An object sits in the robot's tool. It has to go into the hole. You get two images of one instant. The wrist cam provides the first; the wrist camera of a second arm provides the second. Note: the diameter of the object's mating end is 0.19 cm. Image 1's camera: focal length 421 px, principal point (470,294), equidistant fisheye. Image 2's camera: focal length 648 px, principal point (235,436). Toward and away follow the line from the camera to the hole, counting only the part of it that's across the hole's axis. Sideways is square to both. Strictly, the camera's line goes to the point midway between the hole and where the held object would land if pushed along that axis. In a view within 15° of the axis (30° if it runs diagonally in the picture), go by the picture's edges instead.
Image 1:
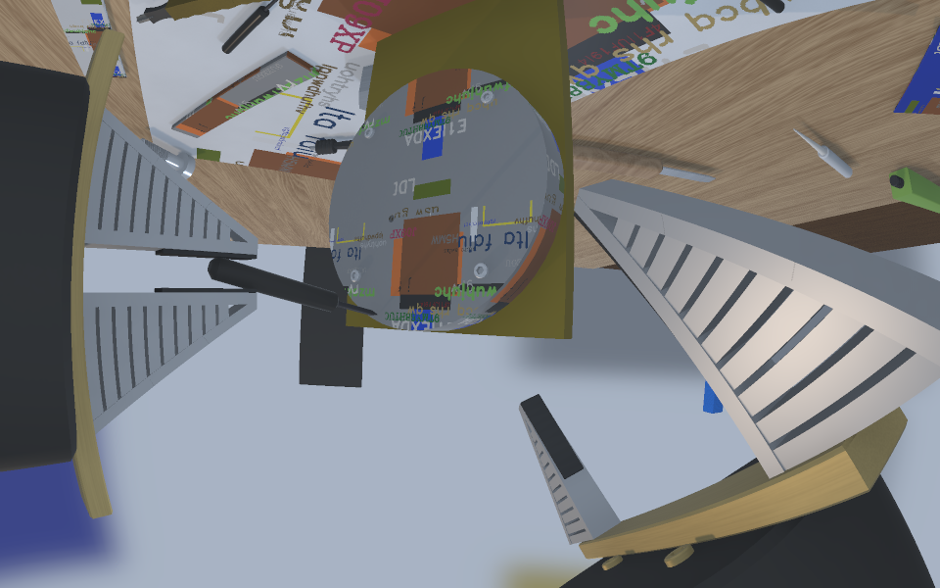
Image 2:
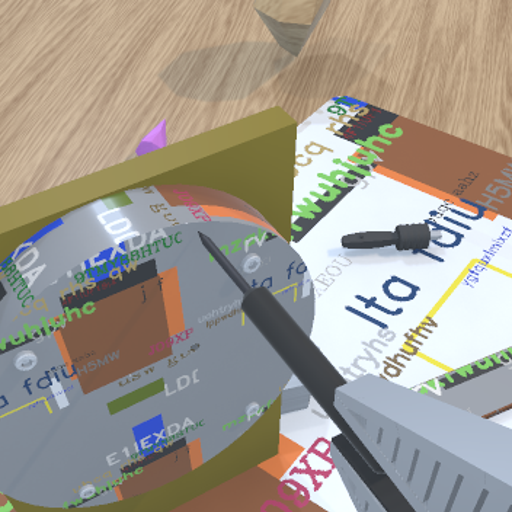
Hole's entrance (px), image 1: (391,218)
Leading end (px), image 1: (377,314)
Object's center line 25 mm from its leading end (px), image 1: (317,297)
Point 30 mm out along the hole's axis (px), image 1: (323,197)
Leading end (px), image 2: (198,231)
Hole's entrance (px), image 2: (195,347)
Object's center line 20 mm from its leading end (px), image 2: (256,301)
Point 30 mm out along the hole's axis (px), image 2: (260,437)
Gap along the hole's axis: 0.2 mm
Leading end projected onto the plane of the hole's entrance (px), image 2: (198,231)
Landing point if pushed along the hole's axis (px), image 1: (377,314)
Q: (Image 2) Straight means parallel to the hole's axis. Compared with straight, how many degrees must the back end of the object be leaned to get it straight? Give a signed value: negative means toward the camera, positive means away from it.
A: -10°
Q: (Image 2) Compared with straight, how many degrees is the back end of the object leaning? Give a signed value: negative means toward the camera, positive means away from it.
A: +10°
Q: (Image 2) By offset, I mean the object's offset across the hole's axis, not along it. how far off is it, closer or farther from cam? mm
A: closer, 29.1 mm
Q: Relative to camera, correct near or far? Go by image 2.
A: Far
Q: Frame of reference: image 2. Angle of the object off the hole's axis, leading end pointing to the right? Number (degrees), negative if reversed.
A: -1
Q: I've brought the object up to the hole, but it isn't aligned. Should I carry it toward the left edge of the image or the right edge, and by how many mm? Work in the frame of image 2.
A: The left edge, 15.9 mm
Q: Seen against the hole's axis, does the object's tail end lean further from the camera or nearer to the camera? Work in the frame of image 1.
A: Further
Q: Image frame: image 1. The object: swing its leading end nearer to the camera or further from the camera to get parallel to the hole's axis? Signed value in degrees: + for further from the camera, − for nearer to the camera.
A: 6
